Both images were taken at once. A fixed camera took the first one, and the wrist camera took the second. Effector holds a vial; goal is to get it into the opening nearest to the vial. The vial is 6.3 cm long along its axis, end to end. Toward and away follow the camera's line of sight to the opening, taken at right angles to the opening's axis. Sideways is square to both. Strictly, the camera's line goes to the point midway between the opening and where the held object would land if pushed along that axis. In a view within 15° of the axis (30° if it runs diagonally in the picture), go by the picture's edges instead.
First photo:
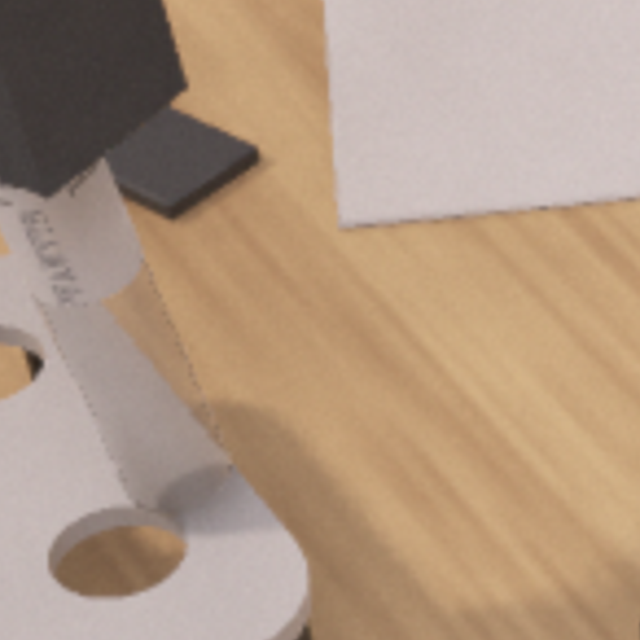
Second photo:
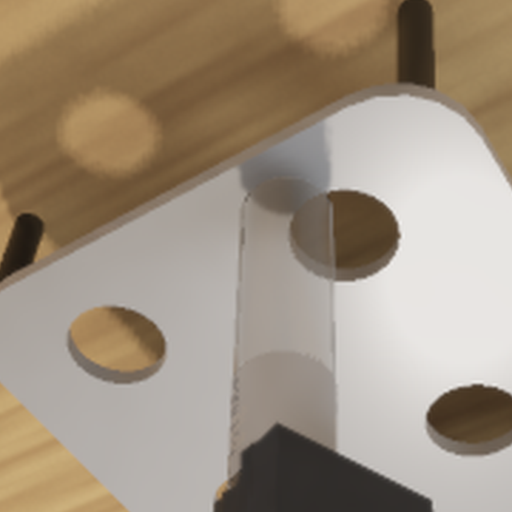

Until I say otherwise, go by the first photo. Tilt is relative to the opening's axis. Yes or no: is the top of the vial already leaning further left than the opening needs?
yes
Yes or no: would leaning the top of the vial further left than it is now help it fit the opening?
no
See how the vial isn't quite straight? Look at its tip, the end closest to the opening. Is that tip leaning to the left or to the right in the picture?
Right
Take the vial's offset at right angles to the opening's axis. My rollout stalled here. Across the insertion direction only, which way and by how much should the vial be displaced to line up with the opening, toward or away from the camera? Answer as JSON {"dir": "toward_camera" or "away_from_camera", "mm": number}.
{"dir": "toward_camera", "mm": 5}
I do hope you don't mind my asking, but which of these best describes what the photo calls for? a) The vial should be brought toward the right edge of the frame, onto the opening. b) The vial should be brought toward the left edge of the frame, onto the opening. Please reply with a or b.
b
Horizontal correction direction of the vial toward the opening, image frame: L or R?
L
